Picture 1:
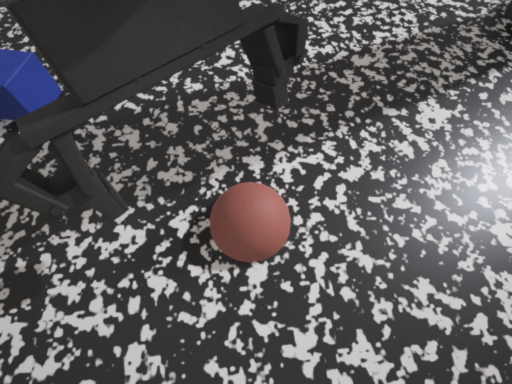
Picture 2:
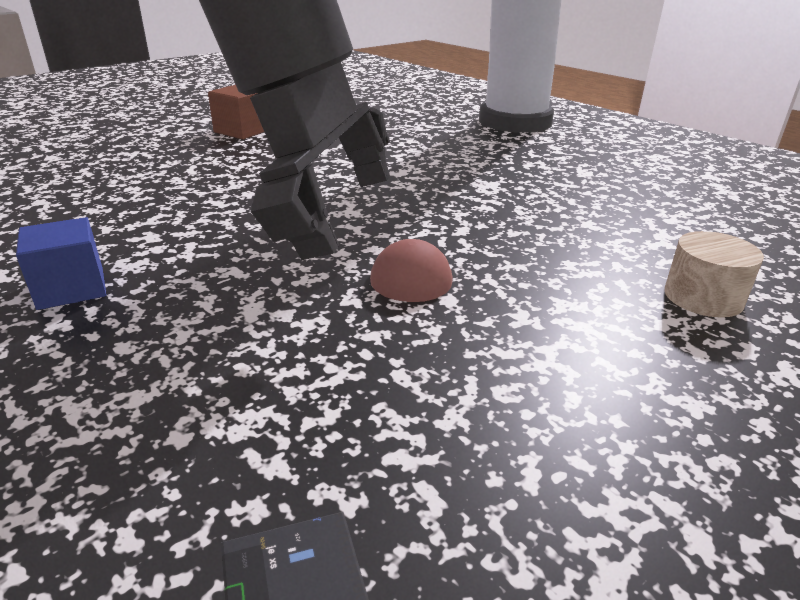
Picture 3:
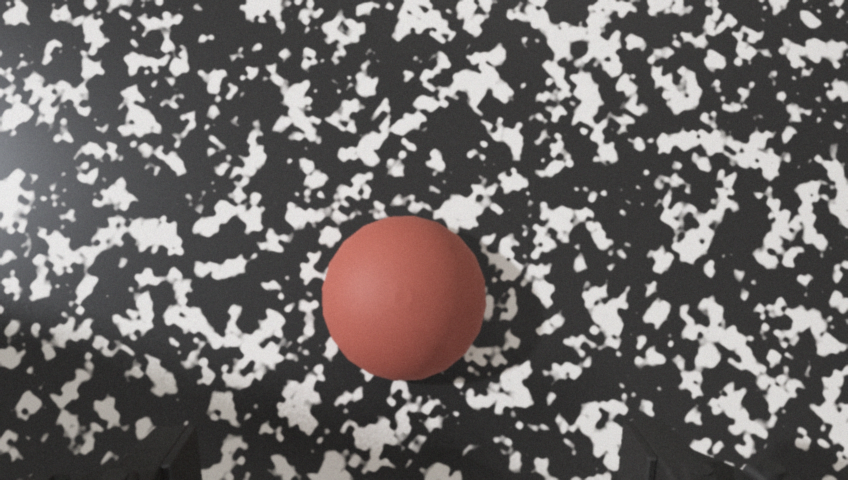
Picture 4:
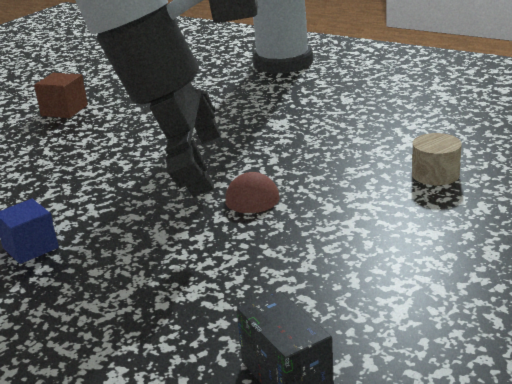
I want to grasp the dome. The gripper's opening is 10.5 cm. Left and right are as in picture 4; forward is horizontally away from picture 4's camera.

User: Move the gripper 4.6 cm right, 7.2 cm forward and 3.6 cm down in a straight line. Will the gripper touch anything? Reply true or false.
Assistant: true
